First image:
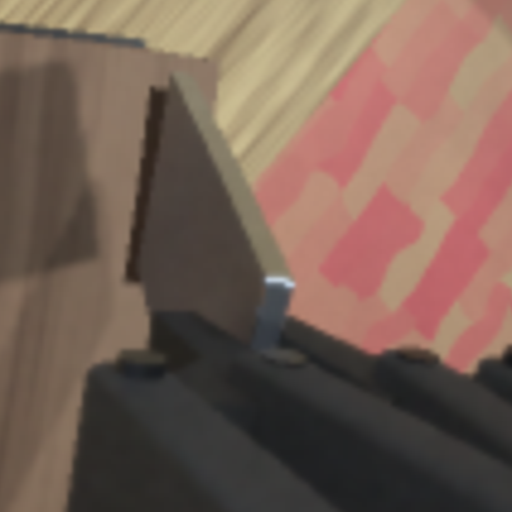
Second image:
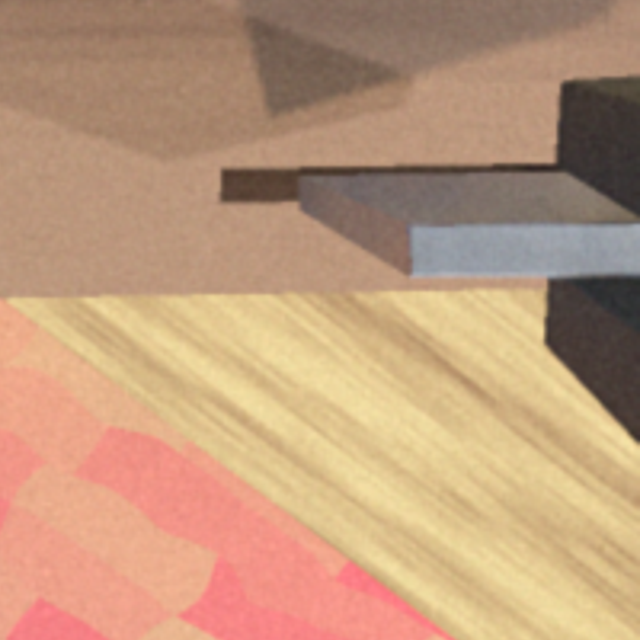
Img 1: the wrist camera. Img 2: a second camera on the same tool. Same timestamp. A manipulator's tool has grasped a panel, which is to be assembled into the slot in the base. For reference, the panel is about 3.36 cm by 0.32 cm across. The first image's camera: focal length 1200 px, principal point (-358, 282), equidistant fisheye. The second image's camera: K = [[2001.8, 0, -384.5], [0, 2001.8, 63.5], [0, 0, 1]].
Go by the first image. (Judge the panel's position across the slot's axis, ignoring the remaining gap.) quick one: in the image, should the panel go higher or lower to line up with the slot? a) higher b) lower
b
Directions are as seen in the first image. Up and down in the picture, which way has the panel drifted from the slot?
Up
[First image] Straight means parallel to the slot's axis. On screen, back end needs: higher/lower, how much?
Higher, 18°
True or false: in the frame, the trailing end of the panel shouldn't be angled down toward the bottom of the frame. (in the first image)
True
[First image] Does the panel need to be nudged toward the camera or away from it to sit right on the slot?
Away from it
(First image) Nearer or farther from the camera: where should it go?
farther
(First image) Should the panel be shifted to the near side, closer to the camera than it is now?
No
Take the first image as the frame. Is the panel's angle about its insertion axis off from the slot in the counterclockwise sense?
Yes.
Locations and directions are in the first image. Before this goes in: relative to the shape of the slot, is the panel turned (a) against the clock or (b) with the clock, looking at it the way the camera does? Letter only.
a
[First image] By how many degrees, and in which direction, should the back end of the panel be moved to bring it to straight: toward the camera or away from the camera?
11°, away from the camera
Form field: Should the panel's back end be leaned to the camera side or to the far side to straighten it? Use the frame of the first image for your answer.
The back end should be leaned 11° to the far side.
